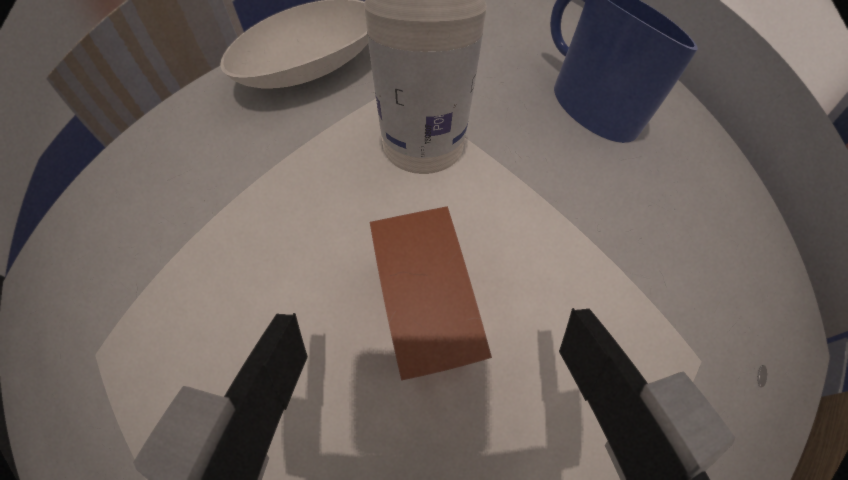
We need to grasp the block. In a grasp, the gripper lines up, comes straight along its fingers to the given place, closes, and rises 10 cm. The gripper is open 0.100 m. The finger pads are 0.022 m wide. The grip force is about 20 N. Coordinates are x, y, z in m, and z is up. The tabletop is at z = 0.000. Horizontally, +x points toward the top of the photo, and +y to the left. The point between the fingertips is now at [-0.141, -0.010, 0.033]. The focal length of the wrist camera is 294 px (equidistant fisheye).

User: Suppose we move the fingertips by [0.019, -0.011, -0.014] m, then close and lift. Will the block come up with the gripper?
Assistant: Yes.

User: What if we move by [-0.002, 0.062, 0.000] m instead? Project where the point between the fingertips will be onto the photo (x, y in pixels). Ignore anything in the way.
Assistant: [275, 335]
